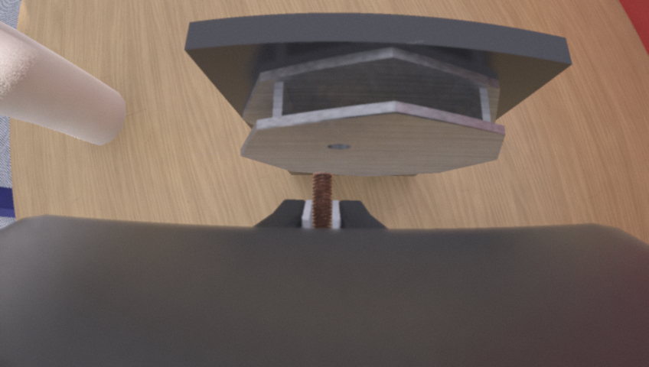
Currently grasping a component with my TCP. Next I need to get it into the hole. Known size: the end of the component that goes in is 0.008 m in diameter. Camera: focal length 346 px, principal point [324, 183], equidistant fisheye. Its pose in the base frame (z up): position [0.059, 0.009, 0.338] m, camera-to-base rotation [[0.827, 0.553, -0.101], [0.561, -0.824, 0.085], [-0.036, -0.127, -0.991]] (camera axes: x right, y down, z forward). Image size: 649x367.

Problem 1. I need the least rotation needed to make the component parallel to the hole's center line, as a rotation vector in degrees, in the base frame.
[3, 2, 0]
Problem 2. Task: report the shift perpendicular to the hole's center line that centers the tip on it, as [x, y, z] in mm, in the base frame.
[5.1, 3.3, 0.3]
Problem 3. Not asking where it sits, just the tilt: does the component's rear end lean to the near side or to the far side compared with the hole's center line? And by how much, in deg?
Near side, 3°
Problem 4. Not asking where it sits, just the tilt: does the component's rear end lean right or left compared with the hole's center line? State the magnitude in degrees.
0°
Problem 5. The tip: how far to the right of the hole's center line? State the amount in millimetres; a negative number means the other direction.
-6.0
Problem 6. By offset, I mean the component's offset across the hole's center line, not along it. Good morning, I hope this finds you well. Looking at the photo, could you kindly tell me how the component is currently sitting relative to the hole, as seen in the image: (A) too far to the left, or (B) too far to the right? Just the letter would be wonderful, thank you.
A
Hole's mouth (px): [338, 146]
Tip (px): [322, 174]
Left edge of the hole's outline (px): [326, 146]
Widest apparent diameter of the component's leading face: 20 px
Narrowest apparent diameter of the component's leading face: 4 px
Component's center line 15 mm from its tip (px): [322, 213]
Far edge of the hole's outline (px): [338, 149]
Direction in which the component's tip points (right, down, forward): [0.02, -0.98, 0.18]
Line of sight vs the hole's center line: 77°
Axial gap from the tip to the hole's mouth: 10.6 mm
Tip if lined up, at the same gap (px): [338, 174]
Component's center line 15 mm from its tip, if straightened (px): [322, 213]
